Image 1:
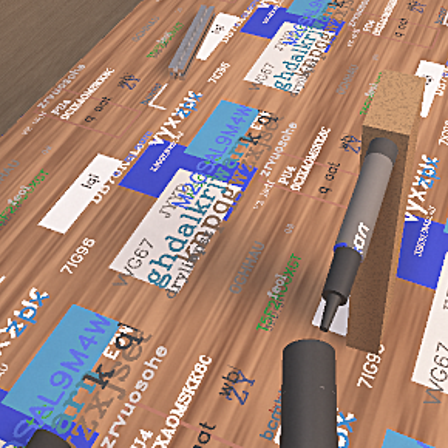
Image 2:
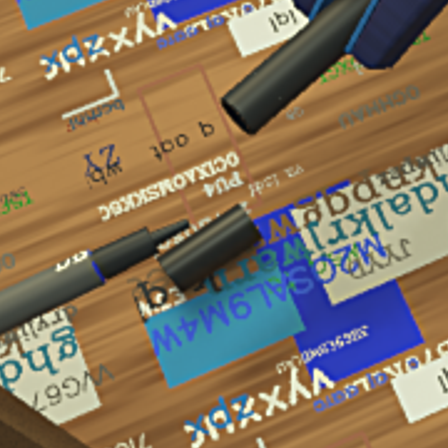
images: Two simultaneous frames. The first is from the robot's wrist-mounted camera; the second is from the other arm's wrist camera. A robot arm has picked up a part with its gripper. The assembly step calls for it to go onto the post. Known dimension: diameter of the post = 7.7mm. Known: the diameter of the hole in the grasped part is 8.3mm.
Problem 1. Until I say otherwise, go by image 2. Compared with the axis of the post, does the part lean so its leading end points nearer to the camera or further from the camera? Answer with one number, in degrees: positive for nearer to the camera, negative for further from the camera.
+10
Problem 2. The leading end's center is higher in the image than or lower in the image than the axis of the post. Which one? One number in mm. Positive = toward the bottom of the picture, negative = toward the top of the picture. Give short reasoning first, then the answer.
Leading end at (235, 118), post at (188, 222)
Gap along the axis ≈ 20.3 mm
Pushed straight on, it lands at (149, 158)
Its miss has a component of 74.5 px toward the top of the picture
Scale that way ≈ 4.58 px/mm
Offset = 74.5 / 4.58 = 16.3 mm
Answer: -16.3
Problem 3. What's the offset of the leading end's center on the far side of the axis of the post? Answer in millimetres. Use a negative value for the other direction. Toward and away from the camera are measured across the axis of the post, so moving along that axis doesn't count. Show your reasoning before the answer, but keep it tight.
Image 2: leading end at (235, 118), post at (188, 222)
Image 1: leading end at (308, 351), post at (323, 329)
Let g be the gap along the axis, d the offset away from image 2's camera, and s the offset downward in image 2
s ≈ -16.3 mm
In image 2 it looks 19.2 mm out along the axis: 1.0 g + 0.04 d = 19.2
In image 1 it looks -1.4 mm across the axis (right is positive): 0.62 d - 0.79 s = -1.4
Solving: g = 20.1 mm, d = -23.0 mm
Answer: -23.0
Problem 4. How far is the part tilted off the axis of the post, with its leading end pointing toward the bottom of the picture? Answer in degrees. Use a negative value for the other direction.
+15
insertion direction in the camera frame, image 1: [0.31, -0.62, 0.72]
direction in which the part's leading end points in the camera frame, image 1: [0.00, -0.66, 0.75]
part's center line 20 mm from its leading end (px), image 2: (303, 59)
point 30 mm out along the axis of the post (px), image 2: (304, 167)
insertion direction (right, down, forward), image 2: [-0.88, 0.45, -0.14]
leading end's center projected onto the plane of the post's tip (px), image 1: (337, 267)
